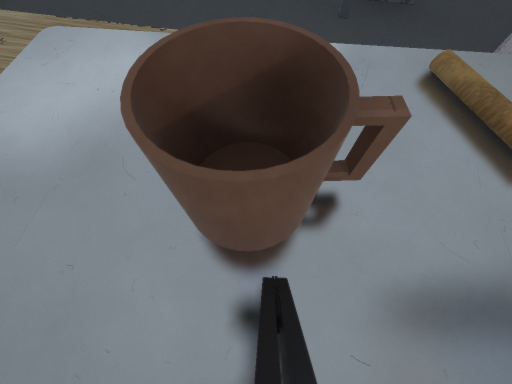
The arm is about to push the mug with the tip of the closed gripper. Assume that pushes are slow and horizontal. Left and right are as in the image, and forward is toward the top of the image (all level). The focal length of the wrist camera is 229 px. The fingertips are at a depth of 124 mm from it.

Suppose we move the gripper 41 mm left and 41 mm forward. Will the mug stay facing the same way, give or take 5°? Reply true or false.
false

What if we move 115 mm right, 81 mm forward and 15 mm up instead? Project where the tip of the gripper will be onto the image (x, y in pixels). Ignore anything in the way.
(450, 147)

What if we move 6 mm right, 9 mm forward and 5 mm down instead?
(283, 268)

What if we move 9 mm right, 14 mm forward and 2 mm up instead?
(289, 257)
